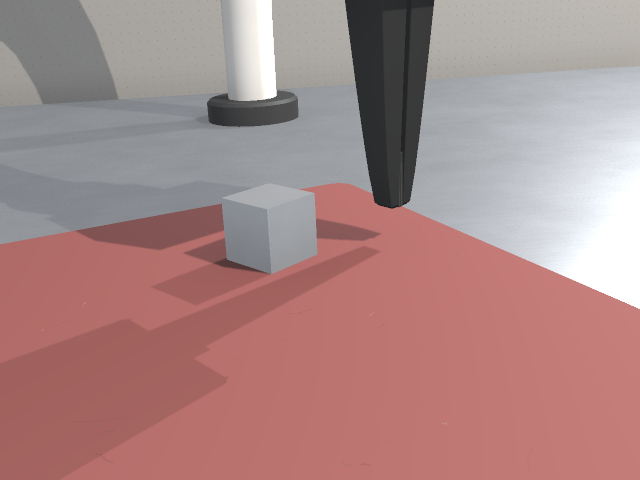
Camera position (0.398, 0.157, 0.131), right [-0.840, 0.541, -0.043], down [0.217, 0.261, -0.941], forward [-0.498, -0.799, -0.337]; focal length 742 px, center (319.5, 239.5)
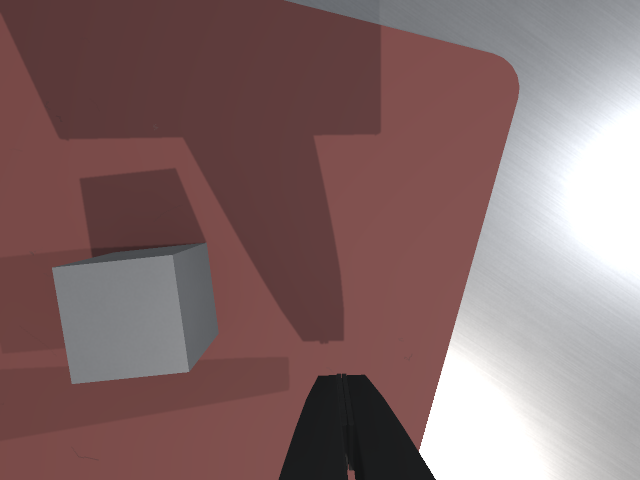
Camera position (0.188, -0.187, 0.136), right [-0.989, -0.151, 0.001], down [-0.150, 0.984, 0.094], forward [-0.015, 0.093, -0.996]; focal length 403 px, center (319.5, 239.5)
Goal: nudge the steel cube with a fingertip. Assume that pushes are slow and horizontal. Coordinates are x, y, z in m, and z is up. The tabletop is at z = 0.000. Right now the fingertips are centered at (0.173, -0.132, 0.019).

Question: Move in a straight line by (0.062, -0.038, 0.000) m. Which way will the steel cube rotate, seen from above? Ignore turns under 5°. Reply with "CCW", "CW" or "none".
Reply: CCW

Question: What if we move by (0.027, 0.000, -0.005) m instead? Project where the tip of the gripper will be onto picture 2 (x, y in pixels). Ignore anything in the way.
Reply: (255, 371)

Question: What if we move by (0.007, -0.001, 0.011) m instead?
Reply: (318, 402)

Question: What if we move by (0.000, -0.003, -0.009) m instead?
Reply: (341, 368)

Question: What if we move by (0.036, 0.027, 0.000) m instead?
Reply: (212, 458)
